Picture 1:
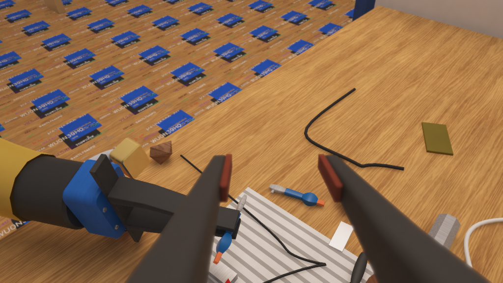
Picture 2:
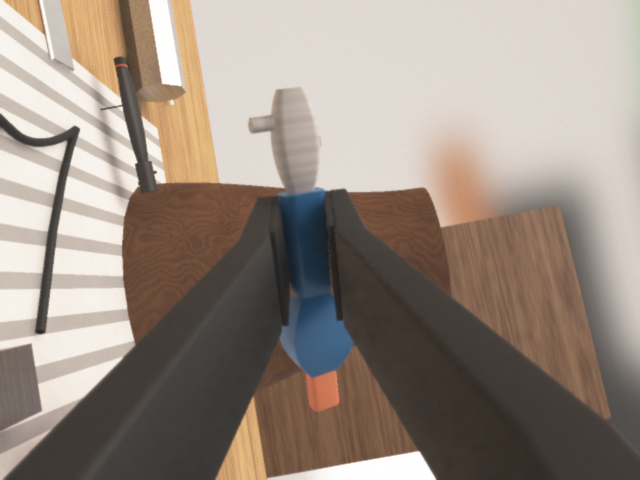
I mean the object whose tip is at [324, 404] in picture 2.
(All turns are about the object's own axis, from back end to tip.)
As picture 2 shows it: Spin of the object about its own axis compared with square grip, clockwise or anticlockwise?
anticlockwise

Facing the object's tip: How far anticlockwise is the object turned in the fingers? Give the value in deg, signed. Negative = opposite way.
-25

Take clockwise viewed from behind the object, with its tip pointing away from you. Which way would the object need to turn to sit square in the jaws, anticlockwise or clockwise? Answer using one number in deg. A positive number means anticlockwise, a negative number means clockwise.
-25
